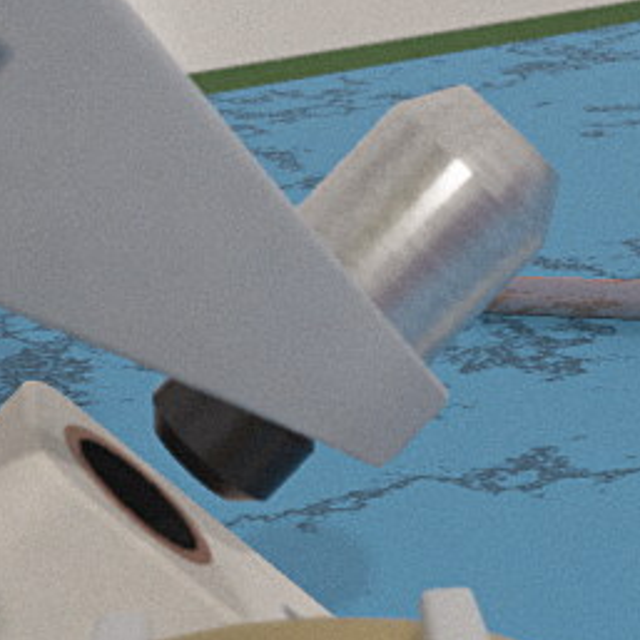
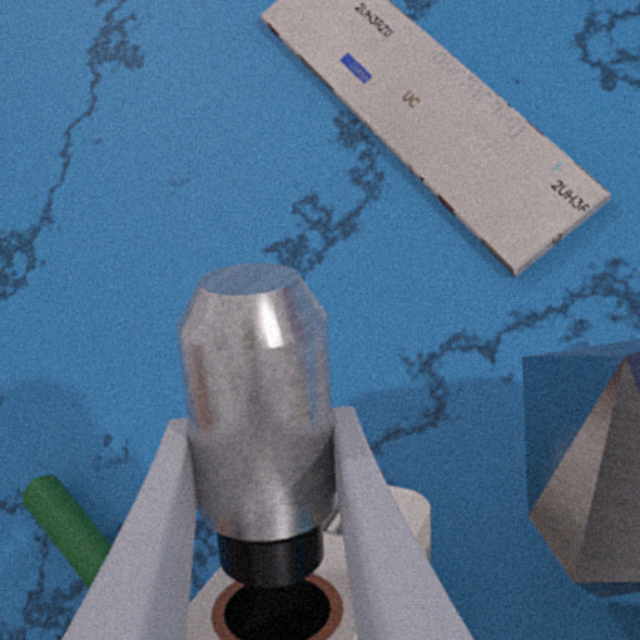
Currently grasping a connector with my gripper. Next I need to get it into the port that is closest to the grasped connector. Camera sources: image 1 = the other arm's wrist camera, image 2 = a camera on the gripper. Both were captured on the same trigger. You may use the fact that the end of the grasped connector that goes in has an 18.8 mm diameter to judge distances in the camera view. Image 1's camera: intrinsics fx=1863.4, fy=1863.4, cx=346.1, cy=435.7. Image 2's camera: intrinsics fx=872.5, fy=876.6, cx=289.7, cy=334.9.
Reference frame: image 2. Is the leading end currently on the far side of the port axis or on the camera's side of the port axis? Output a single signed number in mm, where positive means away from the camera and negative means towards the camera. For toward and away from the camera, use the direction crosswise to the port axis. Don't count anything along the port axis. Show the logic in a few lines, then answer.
Image 2: leading end at (272, 566), port at (277, 610)
Image 1: leading end at (194, 463), port at (138, 494)
Let g be the gap along the axis, d the offset away from image 2's camera, and s the offset to the right in image 2
s ≈ -0.1 mm
In image 2 it looks 7.4 mm out along the axis: 0.77 g + 0.63 d = 7.4
In image 1 it looks 2.2 mm across the axis (right is positive): 0.67 d + 0.74 s = 2.2
Solving: g = 6.8 mm, d = 3.4 mm
Final answer: 3.4
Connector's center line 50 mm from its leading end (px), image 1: (487, 157)
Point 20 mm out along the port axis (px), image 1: (254, 373)
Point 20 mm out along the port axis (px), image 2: (269, 514)
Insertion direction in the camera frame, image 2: [0.06, 0.92, 0.38]
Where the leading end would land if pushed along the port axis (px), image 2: (275, 597)
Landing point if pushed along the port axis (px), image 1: (155, 503)
